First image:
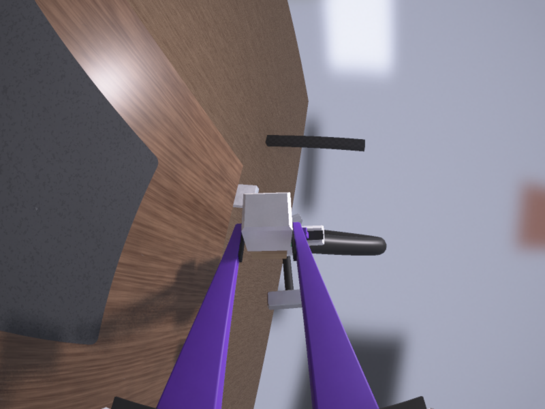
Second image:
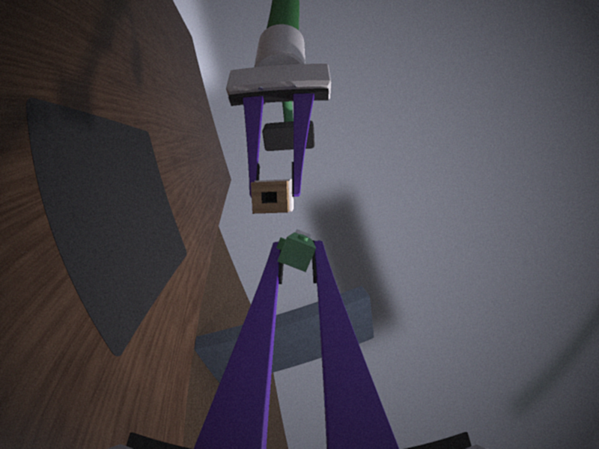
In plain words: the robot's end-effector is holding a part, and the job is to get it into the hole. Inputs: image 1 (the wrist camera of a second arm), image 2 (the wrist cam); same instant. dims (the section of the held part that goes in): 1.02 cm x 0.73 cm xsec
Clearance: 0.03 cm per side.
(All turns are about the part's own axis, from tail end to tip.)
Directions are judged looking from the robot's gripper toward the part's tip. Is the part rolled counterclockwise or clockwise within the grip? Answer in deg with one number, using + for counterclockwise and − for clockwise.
-23
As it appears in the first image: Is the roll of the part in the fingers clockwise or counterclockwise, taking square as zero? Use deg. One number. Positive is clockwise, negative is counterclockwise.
-23
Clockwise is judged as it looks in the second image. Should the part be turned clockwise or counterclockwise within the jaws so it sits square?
counterclockwise
